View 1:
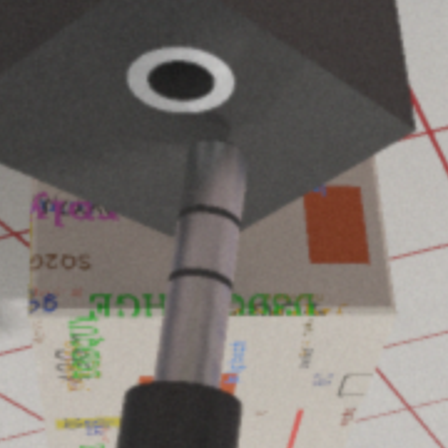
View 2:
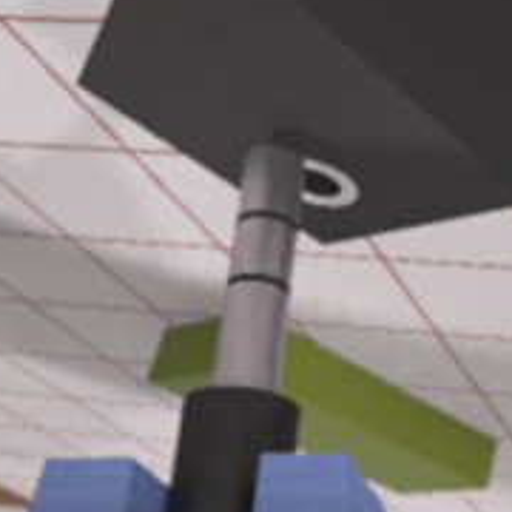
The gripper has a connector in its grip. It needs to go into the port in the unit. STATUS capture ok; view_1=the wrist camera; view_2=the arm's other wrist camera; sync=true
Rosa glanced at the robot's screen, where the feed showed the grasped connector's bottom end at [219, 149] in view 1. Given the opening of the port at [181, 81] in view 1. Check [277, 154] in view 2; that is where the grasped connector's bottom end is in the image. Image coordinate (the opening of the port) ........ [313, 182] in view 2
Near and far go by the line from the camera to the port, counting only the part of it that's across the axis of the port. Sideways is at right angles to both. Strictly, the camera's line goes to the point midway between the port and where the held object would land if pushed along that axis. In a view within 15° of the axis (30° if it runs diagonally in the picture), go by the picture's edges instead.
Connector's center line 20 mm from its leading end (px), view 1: [196, 312]
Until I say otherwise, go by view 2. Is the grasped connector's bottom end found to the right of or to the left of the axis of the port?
Left
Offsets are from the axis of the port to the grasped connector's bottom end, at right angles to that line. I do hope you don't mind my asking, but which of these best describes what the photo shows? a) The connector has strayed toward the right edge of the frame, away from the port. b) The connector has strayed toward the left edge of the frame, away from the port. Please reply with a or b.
b
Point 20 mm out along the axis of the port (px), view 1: [190, 244]
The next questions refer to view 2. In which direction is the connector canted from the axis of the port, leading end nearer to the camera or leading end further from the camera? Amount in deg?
Further, 5 degrees
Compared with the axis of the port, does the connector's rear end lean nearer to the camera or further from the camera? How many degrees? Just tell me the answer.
Nearer, 5 degrees
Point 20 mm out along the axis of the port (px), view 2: [266, 333]
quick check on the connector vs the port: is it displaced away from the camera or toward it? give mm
toward the camera, 8 mm
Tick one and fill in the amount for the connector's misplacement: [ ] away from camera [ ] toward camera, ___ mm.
Toward camera, 8 mm
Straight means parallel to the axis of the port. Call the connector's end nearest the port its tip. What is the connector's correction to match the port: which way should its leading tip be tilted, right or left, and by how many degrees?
Right, 9 degrees
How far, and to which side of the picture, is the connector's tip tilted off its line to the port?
9° to the left
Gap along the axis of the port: 2 mm
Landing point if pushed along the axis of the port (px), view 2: [283, 137]
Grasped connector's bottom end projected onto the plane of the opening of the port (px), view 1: [217, 132]
